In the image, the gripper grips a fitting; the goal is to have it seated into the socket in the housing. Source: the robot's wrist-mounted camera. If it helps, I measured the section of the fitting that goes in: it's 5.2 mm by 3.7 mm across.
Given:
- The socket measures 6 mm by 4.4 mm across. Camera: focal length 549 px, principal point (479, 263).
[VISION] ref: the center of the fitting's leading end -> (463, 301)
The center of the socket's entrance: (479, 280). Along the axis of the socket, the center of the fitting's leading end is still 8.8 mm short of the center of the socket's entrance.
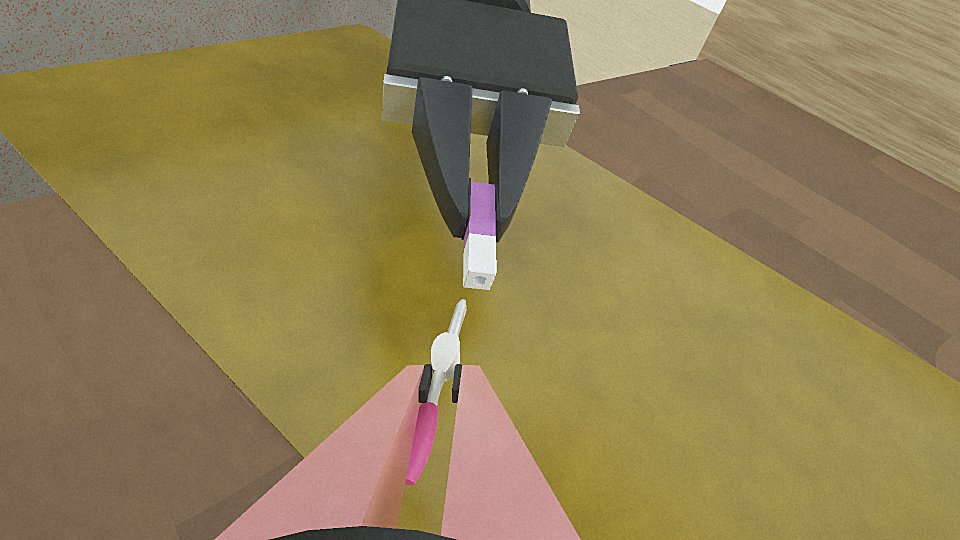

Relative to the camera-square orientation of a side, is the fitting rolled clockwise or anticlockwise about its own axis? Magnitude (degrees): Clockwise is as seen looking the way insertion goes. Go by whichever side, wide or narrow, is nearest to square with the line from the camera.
Hard to tell from this view: probably between 8.0° clockwise and 23.0° anticlockwise. I'd look again from closer, or from another side.

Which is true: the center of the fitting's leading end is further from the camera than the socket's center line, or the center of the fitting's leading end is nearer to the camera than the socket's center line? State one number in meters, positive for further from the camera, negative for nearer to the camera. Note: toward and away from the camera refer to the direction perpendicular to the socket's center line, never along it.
-0.0004

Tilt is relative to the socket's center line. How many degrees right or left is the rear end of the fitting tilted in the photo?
13.9° left.

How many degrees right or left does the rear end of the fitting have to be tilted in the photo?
13.9° right.

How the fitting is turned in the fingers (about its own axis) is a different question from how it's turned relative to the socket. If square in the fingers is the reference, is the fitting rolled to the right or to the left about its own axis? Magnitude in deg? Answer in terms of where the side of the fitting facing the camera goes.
Hard to tell from this view: somewhere between 10.0° left and 20.0° right. A closer look or another angle would help.

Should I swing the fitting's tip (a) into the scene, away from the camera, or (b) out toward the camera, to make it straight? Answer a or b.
b

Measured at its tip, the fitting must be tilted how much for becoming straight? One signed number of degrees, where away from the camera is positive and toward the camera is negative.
-3.8°

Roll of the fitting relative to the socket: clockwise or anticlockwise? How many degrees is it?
Hard to tell from this view: probably between 8.0° anticlockwise and 38.0° anticlockwise. A closer look or another angle would help.
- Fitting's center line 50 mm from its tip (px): (420, 435)
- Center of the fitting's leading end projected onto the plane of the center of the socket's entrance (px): (463, 280)
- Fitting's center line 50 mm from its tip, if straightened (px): (460, 443)
